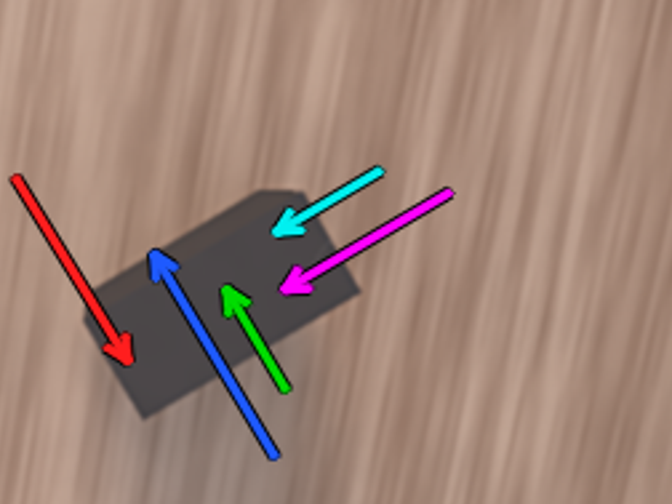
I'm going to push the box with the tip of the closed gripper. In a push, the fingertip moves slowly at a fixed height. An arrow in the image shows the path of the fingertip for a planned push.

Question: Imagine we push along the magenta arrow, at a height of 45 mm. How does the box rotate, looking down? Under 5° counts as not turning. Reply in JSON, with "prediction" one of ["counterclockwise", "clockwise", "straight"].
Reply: {"prediction": "clockwise"}
